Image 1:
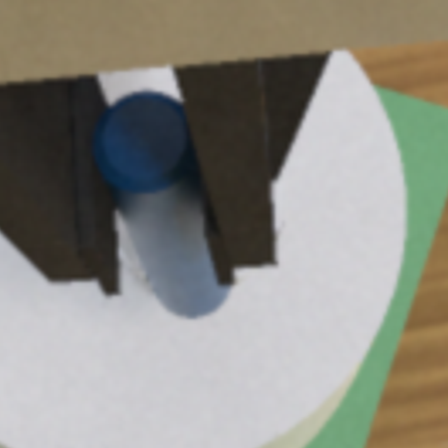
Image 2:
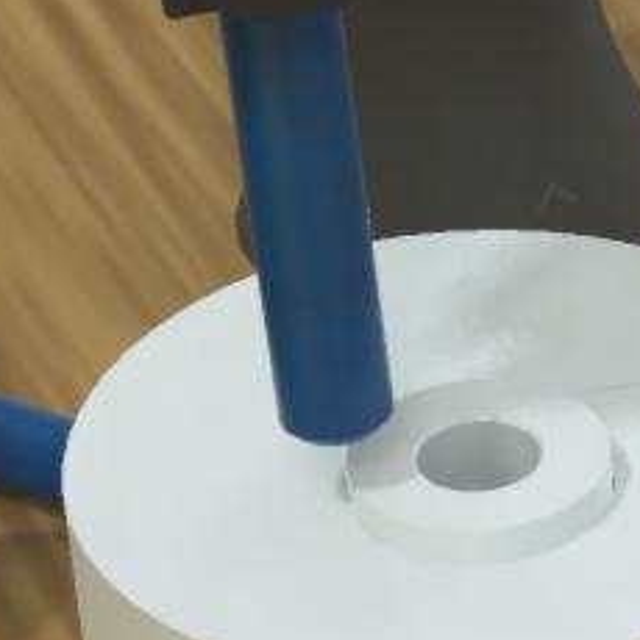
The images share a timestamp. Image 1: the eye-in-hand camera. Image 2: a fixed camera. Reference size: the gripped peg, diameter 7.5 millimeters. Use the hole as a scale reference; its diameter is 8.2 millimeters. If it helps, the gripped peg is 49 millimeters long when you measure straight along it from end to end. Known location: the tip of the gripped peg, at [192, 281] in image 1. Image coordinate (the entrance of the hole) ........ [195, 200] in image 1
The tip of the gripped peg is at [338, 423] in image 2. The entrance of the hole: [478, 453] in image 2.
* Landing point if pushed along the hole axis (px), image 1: [192, 290]
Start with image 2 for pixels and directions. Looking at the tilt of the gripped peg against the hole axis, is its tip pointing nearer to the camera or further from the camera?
Nearer
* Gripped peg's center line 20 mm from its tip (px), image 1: [176, 232]
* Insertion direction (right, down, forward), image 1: [0.08, 0.17, 0.98]
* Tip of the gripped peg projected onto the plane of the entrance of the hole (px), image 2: [343, 474]
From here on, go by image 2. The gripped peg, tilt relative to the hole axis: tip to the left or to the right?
Right
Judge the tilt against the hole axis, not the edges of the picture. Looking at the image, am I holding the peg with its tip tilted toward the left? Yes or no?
No
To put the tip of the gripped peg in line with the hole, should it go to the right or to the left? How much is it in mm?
8.8 mm right
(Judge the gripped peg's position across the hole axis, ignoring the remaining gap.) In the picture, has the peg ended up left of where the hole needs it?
Yes
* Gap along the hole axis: 4.0 mm
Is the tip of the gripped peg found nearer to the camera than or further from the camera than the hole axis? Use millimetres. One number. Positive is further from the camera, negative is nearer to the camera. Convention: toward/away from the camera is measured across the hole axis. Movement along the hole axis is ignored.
-1.1
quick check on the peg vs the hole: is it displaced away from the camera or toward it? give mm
toward the camera, 1.1 mm
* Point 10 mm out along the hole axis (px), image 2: [468, 324]
